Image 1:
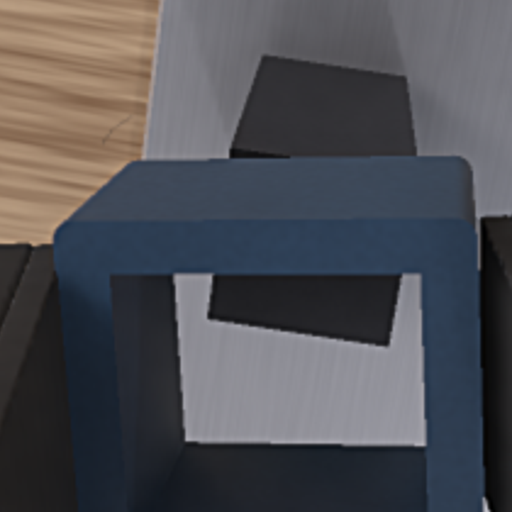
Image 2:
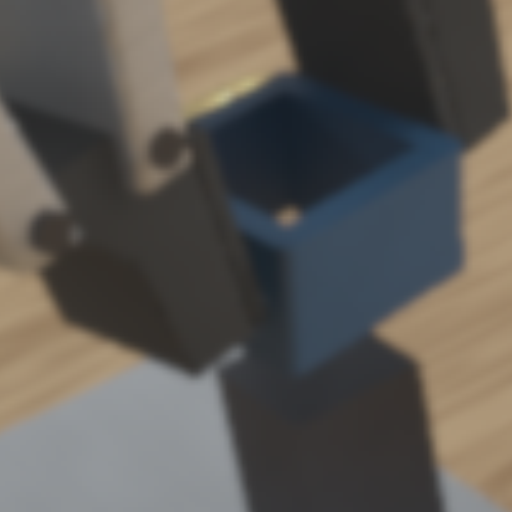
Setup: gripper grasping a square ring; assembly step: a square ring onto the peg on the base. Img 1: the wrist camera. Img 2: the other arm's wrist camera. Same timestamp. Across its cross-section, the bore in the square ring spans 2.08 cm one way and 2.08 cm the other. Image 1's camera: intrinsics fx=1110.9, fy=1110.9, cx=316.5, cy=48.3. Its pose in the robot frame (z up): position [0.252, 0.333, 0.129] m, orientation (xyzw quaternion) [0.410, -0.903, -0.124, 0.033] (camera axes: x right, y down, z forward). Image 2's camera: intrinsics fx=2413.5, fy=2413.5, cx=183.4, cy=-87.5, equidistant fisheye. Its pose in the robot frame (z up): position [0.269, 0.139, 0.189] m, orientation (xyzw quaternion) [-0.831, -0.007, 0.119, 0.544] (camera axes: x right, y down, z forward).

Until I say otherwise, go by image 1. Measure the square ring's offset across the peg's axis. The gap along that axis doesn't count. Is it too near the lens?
No

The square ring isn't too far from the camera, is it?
Yes, it is.

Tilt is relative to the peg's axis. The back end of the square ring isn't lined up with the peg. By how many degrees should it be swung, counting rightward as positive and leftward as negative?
+5°

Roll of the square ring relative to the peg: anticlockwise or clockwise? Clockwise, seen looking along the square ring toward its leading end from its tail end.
Anticlockwise

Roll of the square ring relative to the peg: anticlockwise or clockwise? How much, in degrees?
11 degrees anticlockwise

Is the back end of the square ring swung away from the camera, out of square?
No

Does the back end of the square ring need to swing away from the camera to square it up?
Yes
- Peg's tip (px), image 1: (311,249)
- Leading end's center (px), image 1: (301,325)
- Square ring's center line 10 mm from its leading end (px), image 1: (283,380)
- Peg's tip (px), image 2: (316,365)
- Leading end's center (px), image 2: (292,278)
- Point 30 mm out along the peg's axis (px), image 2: (270,138)
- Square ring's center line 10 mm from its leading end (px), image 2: (287,202)
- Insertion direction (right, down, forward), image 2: [0.19, 0.91, 0.38]
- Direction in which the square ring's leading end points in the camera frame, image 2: [0.07, 0.91, 0.41]
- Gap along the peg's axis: 11 mm
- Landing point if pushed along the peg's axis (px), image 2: (308,360)
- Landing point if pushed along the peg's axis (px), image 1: (308,265)
